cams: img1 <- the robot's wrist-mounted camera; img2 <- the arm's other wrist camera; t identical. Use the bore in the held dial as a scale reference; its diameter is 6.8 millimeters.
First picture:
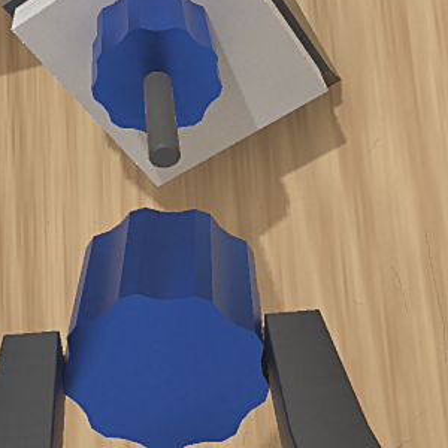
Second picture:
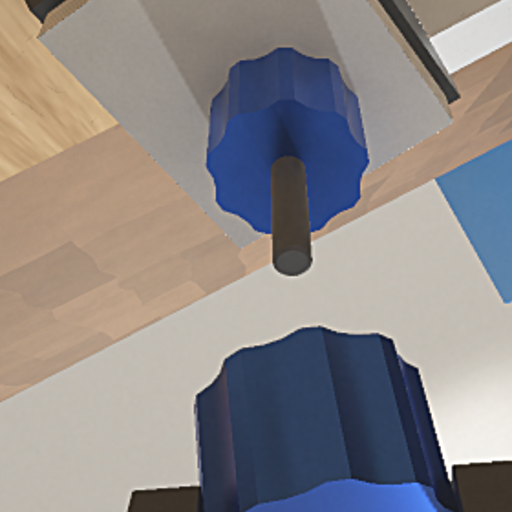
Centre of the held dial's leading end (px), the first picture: [169, 280]
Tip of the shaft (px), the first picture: [164, 157]
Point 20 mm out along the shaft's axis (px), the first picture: [171, 228]
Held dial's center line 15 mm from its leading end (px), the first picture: [165, 345]
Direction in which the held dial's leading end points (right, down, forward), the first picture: [0.04, -0.40, 0.91]
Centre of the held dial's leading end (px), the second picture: [308, 397]
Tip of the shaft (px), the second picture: [292, 263]
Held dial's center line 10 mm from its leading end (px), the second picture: [319, 463]
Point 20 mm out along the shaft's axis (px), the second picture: [296, 350]
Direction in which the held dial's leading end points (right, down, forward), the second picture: [-0.16, -0.66, 0.73]
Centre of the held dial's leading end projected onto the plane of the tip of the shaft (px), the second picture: [299, 254]
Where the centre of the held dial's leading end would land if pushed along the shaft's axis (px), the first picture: [158, 164]

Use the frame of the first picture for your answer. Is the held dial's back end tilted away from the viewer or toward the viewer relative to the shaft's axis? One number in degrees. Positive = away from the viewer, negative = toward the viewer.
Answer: -9

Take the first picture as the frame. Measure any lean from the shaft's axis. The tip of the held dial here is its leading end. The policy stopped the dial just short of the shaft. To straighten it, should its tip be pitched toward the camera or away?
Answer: Its tip should be pitched toward the camera.

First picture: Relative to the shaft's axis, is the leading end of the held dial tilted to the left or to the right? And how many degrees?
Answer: 5° right

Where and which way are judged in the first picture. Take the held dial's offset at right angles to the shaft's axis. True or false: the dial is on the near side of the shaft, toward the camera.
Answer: False

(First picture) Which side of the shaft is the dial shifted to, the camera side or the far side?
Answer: The far side, 1.7 mm.

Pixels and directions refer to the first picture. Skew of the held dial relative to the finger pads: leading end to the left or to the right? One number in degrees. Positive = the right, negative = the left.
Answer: 5

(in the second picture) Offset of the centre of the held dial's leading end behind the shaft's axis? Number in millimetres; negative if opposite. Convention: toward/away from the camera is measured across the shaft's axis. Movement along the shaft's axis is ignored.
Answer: -1.7

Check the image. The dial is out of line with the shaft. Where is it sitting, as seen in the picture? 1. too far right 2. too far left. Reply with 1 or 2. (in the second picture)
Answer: 1
